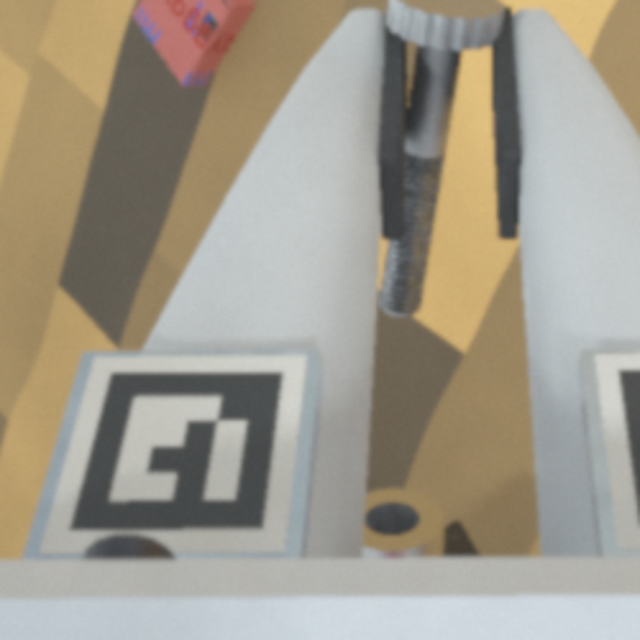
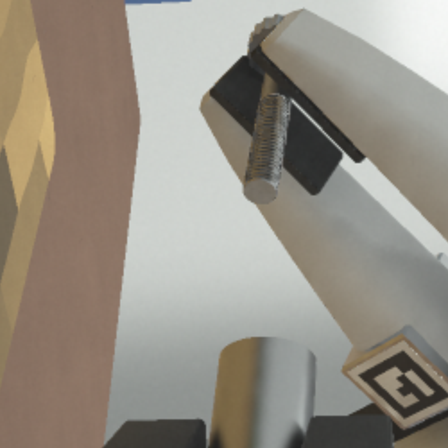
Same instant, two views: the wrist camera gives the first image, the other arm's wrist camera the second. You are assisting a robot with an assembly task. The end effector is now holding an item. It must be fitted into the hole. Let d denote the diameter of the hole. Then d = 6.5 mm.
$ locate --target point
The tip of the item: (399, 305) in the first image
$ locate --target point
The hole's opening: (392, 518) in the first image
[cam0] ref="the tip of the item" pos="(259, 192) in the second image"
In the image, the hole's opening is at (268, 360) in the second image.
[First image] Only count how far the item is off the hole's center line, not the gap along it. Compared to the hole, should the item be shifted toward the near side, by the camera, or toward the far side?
Toward the near side, 3.3 mm.

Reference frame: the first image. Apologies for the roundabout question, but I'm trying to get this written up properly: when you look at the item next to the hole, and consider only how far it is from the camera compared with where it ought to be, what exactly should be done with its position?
Move it closer to the camera

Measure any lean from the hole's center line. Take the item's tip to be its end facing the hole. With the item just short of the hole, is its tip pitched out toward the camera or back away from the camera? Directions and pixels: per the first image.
Back away from the camera

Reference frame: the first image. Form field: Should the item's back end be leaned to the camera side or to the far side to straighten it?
The back end should be leaned 8° to the far side.

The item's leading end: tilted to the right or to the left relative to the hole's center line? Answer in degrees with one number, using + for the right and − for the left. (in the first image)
-8

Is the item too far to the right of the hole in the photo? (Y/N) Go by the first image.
Y

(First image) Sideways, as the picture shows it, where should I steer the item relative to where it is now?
Further left
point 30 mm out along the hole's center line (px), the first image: (391, 280)
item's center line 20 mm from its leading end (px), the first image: (423, 149)
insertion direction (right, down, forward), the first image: [-0.01, 0.97, 0.24]
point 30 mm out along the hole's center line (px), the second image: (285, 174)
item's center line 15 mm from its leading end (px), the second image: (271, 126)
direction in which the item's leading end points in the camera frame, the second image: [0.01, 0.64, -0.77]
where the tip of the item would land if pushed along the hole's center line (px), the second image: (242, 354)
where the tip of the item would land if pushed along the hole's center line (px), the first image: (399, 501)
